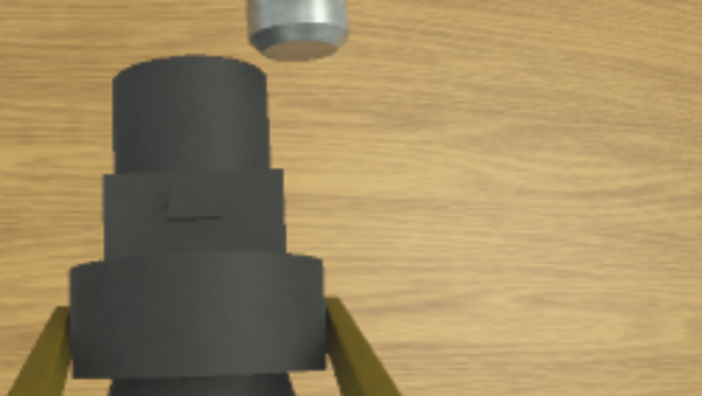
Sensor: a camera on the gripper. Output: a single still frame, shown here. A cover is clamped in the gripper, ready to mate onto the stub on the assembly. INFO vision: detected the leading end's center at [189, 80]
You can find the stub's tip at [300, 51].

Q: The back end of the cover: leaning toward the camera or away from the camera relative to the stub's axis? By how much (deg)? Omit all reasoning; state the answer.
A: Toward, 2 degrees
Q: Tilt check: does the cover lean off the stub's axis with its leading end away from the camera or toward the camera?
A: Away
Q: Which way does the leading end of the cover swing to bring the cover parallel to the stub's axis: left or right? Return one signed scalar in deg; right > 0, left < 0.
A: -1
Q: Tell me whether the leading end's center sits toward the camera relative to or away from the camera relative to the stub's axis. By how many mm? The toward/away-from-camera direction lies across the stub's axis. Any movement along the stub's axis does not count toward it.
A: Away, 9.7 mm
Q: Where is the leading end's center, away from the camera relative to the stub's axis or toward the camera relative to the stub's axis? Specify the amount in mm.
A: Away, 9.7 mm
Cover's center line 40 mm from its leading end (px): [198, 341]
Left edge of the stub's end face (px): [262, 53]
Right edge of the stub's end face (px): [337, 50]
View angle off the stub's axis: 73 degrees
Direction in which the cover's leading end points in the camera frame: [-0.04, -1.00, 0.02]
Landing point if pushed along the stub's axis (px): [188, 76]
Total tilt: 2 degrees
